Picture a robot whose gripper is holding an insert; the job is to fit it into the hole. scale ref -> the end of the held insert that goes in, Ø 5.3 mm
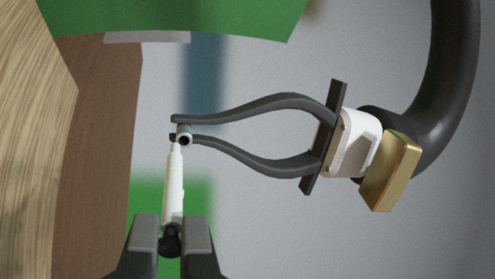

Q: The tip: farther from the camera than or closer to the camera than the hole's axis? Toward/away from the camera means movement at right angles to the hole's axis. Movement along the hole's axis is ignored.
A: farther
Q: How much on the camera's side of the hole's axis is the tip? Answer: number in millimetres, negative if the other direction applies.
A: -2.8
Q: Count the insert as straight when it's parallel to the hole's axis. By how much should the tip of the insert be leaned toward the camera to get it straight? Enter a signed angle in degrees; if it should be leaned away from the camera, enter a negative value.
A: -4.8°
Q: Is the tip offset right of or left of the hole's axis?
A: left
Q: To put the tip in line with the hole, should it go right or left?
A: right
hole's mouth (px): (184, 140)
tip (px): (175, 146)
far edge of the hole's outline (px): (183, 145)
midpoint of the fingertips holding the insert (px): (170, 231)
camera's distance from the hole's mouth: 12.4 cm
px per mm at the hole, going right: 1.8
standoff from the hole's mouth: 1.9 mm
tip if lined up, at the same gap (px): (184, 142)
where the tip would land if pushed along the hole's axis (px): (175, 144)
